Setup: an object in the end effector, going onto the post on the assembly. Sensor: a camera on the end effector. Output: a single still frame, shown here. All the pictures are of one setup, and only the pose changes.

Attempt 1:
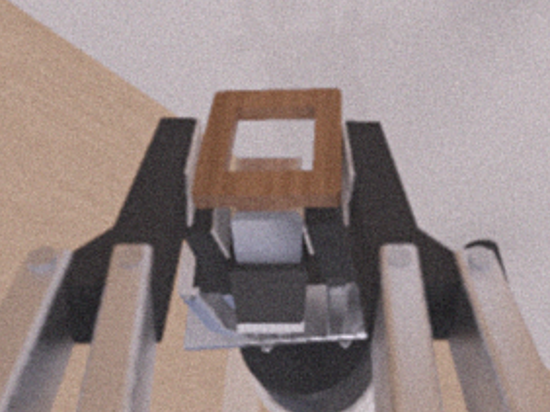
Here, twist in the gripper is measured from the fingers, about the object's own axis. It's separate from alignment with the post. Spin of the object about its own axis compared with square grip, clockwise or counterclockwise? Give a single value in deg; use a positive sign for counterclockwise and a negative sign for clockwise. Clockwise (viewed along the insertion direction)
-4

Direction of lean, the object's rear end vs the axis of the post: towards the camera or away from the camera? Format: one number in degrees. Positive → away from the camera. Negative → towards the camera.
11

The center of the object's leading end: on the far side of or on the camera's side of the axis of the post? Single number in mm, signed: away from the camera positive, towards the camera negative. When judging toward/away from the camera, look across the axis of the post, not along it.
-2.2

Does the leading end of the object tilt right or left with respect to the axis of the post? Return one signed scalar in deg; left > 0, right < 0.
-6
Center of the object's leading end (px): (273, 150)
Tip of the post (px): (268, 184)

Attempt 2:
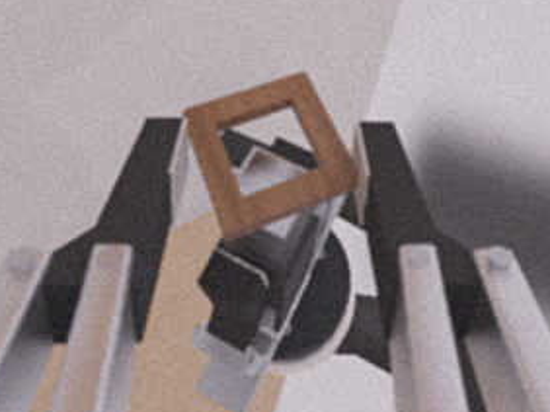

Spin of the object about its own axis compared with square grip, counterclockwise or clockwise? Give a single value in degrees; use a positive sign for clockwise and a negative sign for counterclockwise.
-23

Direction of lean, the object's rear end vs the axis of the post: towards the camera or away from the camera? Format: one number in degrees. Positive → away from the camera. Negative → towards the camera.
0

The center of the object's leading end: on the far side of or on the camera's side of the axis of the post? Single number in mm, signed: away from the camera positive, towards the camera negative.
3.0

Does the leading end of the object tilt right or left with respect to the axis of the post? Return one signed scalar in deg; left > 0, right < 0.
0
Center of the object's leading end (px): (268, 153)
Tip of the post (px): (268, 187)

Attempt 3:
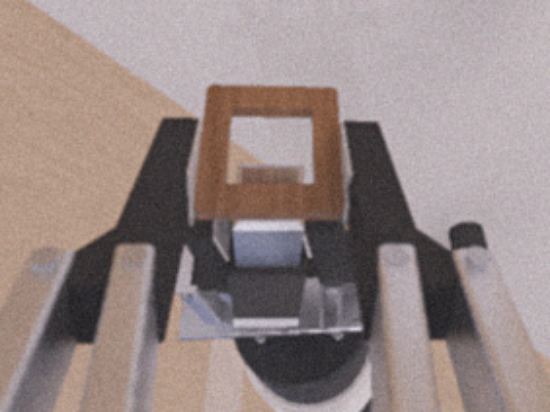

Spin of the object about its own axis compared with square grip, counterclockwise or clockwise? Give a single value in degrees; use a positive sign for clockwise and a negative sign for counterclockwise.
0

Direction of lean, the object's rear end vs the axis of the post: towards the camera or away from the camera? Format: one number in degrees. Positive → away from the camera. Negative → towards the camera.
0

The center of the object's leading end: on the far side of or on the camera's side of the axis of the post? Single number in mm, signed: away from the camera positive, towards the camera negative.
0.0

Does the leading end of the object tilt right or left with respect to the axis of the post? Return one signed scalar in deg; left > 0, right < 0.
0
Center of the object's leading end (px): (271, 153)
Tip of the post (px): (269, 193)

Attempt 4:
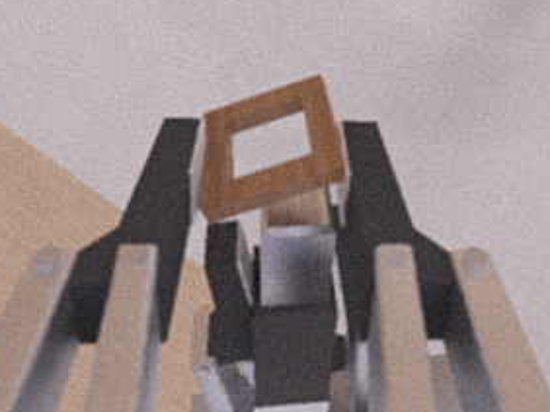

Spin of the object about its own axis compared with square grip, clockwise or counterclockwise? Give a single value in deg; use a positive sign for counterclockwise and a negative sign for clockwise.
6

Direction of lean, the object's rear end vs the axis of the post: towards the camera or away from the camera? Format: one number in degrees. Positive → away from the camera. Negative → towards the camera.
-1

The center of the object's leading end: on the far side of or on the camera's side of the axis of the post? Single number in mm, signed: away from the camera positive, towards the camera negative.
-1.4

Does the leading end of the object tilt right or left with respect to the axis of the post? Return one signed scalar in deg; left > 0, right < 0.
-20
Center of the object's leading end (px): (272, 149)
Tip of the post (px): (296, 201)

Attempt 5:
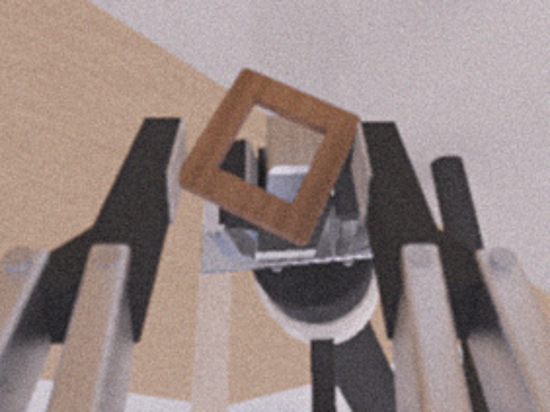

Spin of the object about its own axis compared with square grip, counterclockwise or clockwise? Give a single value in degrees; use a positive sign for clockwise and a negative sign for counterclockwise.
25

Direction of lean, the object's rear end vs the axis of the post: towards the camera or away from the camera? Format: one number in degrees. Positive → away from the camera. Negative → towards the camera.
0

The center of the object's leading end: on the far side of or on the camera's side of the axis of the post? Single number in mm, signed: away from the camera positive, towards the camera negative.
-17.1

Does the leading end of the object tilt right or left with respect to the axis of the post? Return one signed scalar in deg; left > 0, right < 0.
-2
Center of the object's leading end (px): (272, 154)
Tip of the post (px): (300, 140)

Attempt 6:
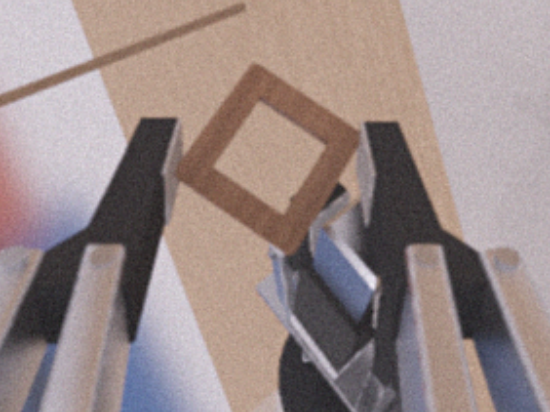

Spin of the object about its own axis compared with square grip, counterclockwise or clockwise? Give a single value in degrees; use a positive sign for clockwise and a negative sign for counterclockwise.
32

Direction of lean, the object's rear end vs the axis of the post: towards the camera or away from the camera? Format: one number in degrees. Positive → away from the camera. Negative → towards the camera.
-17

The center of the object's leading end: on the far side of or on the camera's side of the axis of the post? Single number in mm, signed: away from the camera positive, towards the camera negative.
9.5

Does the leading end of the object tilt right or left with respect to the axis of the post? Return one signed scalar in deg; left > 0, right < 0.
8
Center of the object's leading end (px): (270, 156)
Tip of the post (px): (376, 230)

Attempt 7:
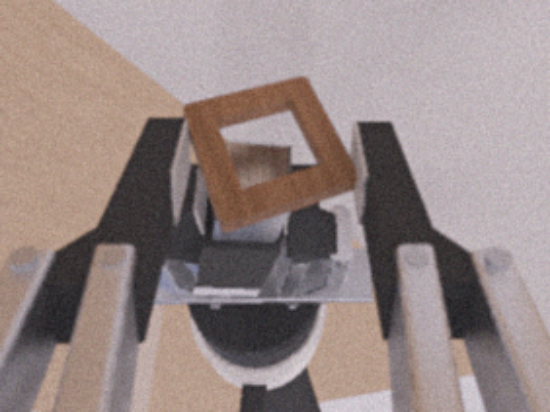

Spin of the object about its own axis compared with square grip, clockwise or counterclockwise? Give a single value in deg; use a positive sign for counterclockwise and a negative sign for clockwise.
22

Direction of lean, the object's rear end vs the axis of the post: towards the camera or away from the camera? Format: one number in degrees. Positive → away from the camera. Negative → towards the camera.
8

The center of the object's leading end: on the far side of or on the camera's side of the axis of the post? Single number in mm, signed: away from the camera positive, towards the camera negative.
-2.6

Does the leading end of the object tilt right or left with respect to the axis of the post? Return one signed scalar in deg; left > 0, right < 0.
-7
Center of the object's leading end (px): (267, 152)
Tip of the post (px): (258, 171)

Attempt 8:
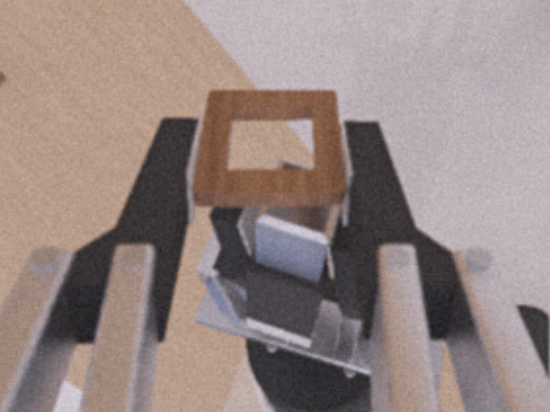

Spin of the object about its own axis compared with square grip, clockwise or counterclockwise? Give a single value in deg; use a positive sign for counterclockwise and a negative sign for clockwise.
0

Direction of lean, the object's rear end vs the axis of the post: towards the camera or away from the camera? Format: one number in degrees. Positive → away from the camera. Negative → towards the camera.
13

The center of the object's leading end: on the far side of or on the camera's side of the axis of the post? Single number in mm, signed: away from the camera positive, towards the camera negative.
3.8

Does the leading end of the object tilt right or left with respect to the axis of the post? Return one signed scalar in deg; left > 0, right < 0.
-3
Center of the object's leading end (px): (271, 150)
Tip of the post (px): (303, 196)
